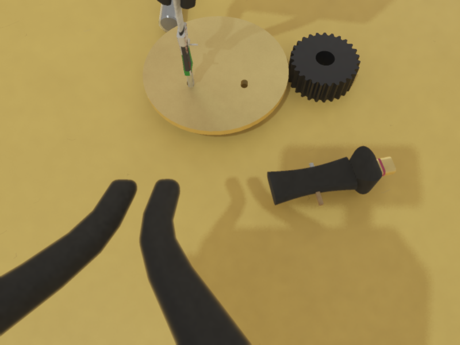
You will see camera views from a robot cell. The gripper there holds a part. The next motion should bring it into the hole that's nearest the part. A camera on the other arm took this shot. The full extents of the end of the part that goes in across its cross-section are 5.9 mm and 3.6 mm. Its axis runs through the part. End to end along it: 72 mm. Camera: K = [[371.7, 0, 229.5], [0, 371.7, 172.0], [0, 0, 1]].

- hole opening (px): (190, 81)
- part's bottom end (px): (191, 84)
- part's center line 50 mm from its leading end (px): (180, 21)
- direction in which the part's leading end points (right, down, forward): [0.02, 0.43, 0.90]
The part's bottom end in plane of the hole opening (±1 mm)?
yes
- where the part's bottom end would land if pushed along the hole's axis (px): (191, 84)
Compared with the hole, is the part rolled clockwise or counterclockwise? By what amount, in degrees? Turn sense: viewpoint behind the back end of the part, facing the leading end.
Hard to tell from this view: probably between 16.0° clockwise and 16.0° counterclockwise. I'd look again from closer, or from another side.
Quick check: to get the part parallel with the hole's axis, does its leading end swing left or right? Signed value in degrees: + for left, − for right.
-0.1
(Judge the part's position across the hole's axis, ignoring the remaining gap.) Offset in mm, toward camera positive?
2.1 mm
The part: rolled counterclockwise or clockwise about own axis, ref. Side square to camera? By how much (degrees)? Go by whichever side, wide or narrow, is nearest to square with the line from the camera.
Unclear from this view: somewhere between 36.0° clockwise and 4.0° clockwise. I'd look again from closer, or from another side.
